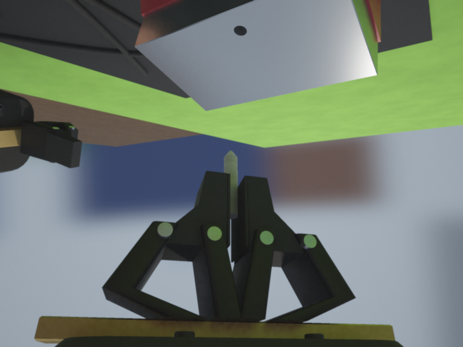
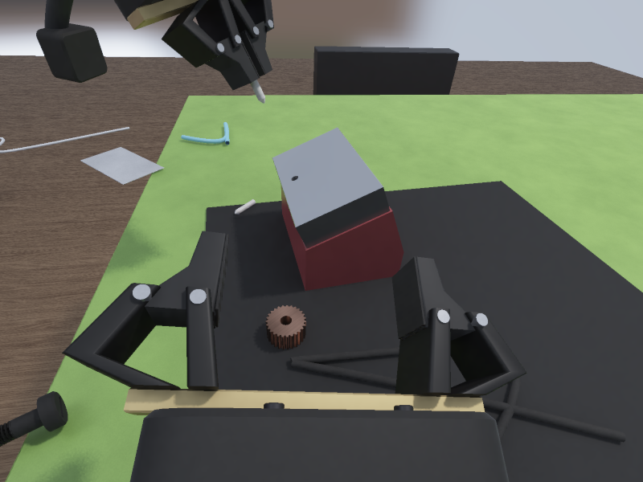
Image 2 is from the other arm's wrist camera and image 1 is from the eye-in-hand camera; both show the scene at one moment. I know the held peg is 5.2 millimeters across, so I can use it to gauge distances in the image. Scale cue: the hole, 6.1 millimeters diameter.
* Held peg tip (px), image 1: (230, 151)
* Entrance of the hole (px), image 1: (240, 30)
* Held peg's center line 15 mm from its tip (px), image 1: (230, 184)
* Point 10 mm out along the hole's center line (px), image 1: (237, 47)
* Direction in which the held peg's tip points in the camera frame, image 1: [0.00, -0.88, 0.48]
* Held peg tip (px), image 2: (264, 103)
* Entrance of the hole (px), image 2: (294, 178)
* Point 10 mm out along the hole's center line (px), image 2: (289, 168)
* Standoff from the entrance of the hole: 60.7 mm
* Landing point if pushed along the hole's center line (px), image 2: (297, 174)
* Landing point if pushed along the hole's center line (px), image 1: (250, 33)
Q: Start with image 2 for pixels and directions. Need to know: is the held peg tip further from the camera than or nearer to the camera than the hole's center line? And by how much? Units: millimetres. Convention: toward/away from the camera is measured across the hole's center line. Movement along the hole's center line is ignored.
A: 3.4 mm further
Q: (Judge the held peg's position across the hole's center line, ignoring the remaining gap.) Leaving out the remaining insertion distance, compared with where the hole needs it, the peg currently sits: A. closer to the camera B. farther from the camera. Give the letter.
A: B
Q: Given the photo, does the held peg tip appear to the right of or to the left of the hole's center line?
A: Right
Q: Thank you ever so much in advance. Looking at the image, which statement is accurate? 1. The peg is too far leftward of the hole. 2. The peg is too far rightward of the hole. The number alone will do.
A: 2
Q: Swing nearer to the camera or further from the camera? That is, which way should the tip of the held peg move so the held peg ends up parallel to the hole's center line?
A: Further
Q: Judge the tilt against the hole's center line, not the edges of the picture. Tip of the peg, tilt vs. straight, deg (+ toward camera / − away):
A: 11°
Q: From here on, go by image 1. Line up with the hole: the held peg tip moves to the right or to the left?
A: Left
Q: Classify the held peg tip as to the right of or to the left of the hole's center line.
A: Right
